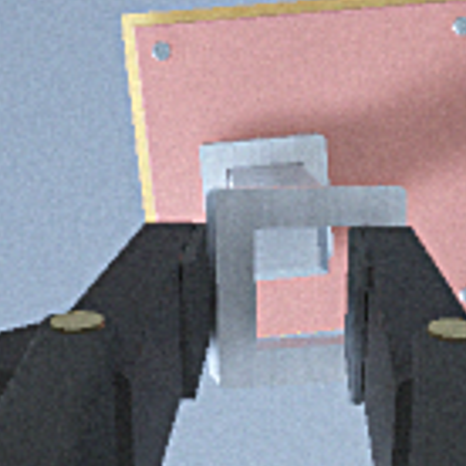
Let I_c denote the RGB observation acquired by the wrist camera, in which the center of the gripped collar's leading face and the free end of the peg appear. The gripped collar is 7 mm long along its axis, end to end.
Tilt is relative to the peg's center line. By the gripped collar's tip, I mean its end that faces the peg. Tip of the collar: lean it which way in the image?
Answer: Right
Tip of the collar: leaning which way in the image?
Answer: Left
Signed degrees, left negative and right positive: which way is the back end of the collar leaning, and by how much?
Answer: +10°
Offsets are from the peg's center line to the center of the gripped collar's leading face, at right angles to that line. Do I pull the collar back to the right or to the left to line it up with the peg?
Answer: right
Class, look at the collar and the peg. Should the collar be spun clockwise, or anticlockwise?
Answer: anticlockwise
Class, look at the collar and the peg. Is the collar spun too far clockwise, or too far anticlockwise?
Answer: clockwise
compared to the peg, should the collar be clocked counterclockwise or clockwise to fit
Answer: counterclockwise
